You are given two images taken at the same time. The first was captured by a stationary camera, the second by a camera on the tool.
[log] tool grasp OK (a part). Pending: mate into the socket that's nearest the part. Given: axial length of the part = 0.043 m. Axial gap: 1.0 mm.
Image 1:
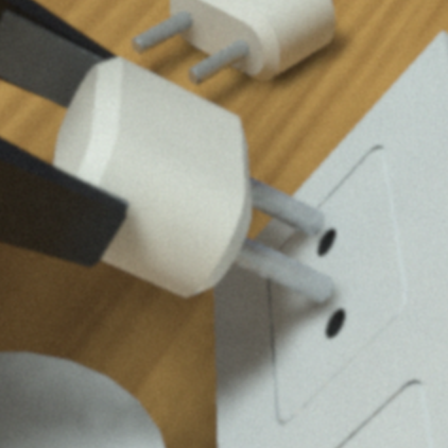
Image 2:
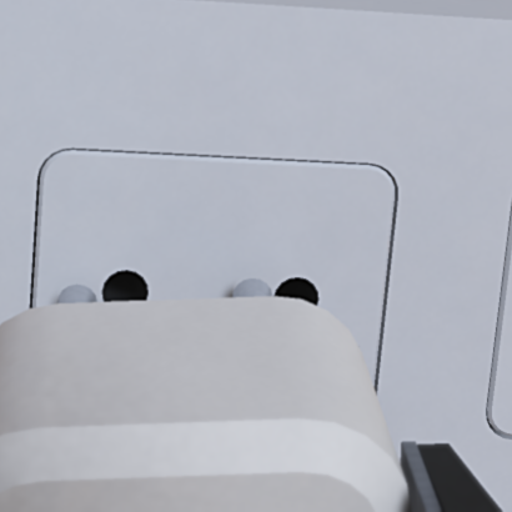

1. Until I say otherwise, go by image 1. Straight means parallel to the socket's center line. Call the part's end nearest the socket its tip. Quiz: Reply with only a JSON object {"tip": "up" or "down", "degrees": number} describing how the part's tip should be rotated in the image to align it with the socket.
{"tip": "down", "degrees": 2}
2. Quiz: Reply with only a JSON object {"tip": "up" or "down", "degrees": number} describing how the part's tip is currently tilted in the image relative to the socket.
{"tip": "up", "degrees": 2}
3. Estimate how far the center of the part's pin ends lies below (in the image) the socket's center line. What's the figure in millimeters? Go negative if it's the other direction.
-2.8
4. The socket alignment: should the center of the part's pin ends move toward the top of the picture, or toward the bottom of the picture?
Down
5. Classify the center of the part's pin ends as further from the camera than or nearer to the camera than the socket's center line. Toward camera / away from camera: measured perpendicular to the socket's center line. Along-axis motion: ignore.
Further
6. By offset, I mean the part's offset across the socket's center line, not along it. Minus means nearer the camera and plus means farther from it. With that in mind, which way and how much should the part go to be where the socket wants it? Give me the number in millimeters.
-4.4 mm
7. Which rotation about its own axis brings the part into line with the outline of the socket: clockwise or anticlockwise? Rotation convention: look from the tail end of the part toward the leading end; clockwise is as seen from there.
Clockwise
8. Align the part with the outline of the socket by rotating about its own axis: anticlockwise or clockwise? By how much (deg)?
6 degrees clockwise
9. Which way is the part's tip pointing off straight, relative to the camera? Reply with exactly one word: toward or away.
toward
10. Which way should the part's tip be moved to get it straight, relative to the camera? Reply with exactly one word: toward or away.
away
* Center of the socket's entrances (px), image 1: [330, 281]
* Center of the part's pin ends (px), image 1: [323, 257]
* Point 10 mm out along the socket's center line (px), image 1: [279, 254]
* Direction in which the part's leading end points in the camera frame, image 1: [0.85, 0.38, 0.37]
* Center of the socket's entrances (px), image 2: [211, 295]
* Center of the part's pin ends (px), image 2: [164, 297]
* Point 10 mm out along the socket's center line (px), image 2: [223, 332]
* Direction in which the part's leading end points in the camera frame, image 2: [-0.02, -0.25, 0.97]
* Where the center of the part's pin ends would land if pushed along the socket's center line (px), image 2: [164, 294]
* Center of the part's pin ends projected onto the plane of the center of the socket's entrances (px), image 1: [328, 259]
